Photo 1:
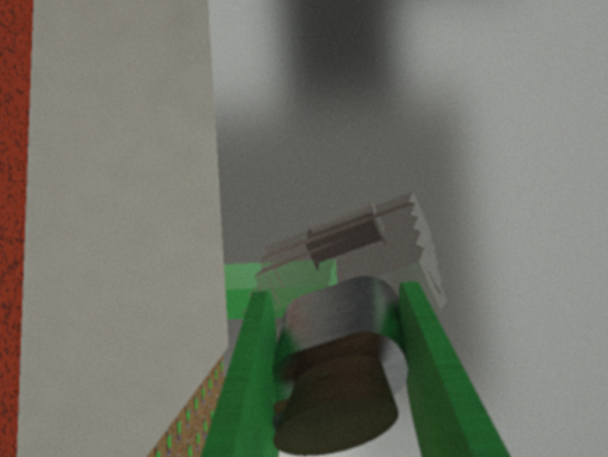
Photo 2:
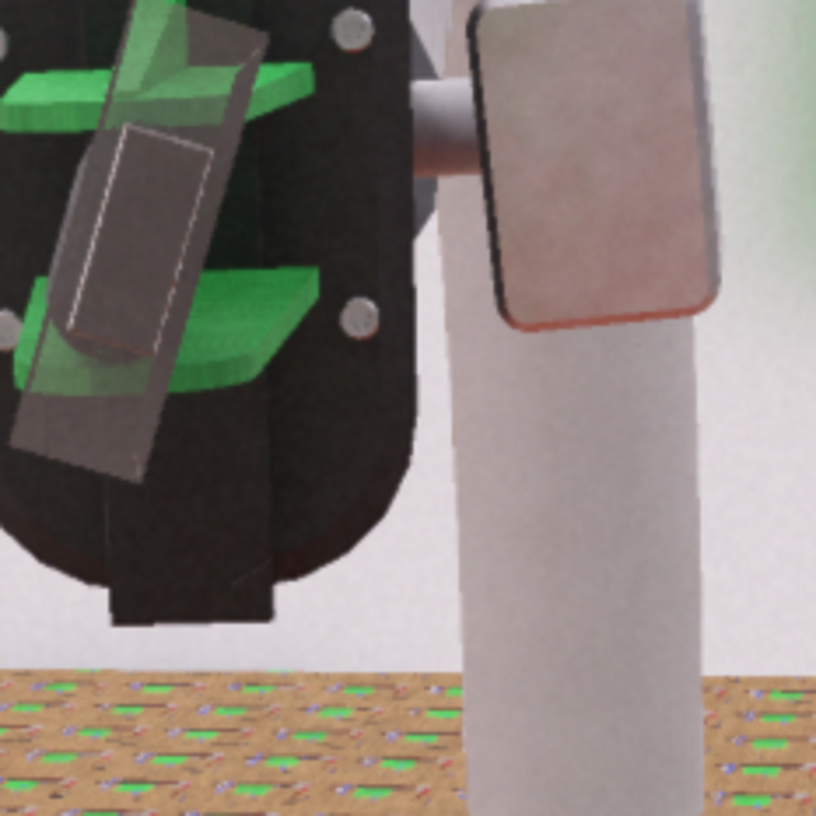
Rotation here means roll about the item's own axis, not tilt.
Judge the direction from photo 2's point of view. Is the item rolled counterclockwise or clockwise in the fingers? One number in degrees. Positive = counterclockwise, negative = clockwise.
-19
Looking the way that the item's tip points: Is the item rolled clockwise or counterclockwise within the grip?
counterclockwise
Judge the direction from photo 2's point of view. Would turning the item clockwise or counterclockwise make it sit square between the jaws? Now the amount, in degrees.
counterclockwise, 19°
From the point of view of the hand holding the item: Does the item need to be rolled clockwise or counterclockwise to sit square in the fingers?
clockwise
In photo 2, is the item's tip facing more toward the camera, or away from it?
toward
